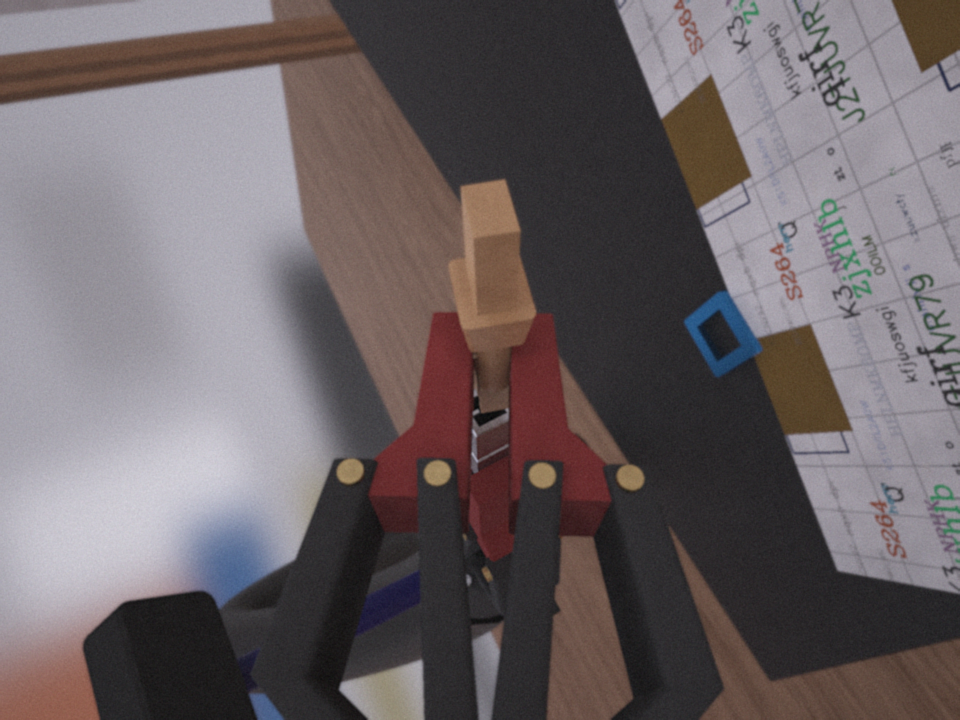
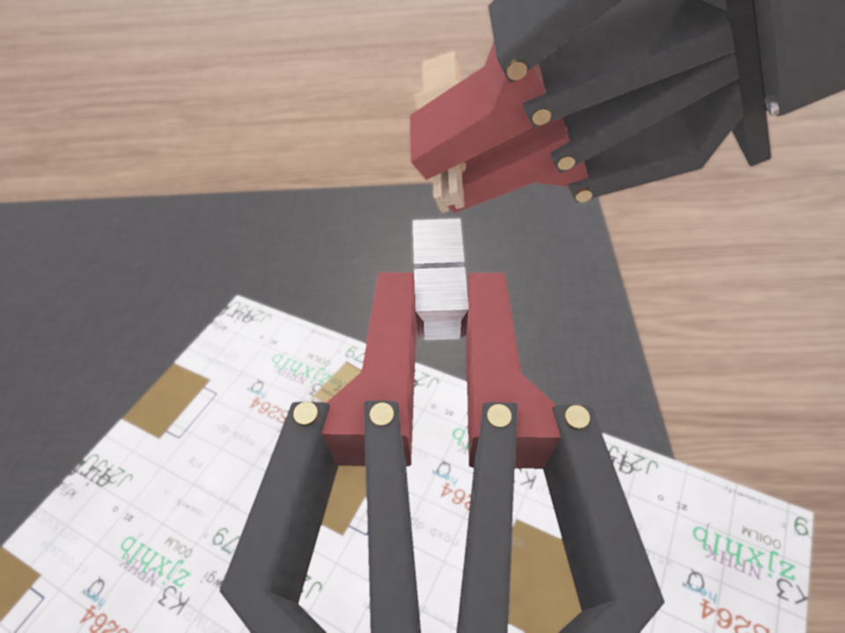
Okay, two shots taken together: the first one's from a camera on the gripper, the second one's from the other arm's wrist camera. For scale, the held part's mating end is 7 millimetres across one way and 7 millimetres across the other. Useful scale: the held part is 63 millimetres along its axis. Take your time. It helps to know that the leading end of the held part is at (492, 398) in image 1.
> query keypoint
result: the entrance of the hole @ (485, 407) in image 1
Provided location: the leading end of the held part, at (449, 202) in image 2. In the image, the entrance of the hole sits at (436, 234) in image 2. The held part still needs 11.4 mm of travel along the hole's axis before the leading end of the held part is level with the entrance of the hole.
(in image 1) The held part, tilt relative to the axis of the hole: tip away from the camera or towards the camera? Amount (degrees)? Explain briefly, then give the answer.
Tip at (492, 398)
50 mm back along its center line: (490, 264)
If it were straight, that would be at (493, 259)
The difference has a component of 4.5 px towards the camera
At about 4.36 px/mm, that's 4.5 / 4.36 = 1.0 mm
Its tail end leans asin(1.0 / 50) = 1° that way, so its tip points away from the camera
=> away, 1 degree
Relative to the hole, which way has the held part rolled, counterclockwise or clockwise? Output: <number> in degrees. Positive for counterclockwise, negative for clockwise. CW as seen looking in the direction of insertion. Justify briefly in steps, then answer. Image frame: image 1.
Across its tip, its midline runs from (478, 401) to (506, 396)
Matched to the hole, that would run from (480, 405) to (505, 392)
So it's rolled about 19° clockwise
=> -19
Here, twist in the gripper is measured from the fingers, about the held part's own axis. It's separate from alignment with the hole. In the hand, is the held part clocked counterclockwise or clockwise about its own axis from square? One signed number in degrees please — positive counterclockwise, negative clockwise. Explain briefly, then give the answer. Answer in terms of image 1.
Across its tip, its midline runs from (478, 401) to (506, 396)
Square in the fingers, that would run from (478, 398) to (507, 398)
So it's rolled about 12° counterclockwise
=> +12
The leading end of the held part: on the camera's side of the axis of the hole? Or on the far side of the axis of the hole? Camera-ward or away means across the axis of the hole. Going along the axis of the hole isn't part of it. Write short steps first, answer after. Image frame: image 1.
Image 1: tip at (492, 398), hole at (485, 407)
Image 2: tip at (449, 202), hole at (436, 234)
Let g be the gap along the axis, d the offset away from image 1's camera, and s the offset to the right in image 1
s ≈ 1.9 mm
In image 1 it looks 2.1 mm out along the axis: 0.47 g + 0.88 d - 0.01 s = 2.1
In image 2 it looks 8.7 mm out along the axis: 0.76 g - 0.3 d - 0.58 s = 8.7
Solving: g = 11.4 mm, d = -3.7 mm
=> camera's side
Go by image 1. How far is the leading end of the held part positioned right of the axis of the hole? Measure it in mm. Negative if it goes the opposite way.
+1.9
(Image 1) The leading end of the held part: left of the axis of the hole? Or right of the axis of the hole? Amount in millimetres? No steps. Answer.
right, 1.9 mm
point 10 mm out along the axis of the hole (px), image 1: (484, 388)
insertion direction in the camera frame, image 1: [0.02, 0.54, 0.84]
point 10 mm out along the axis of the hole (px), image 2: (435, 207)
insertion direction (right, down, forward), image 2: [0.03, 0.84, -0.53]
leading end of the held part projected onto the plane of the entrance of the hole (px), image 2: (451, 233)
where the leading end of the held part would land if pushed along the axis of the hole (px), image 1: (492, 420)
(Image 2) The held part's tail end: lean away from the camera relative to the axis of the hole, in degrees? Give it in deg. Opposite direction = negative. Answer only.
-1
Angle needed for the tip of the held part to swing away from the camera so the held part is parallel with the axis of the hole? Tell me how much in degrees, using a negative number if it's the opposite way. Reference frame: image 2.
-1
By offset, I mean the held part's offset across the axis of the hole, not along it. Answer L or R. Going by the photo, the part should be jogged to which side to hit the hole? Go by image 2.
L
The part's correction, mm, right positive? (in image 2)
-4.2 mm
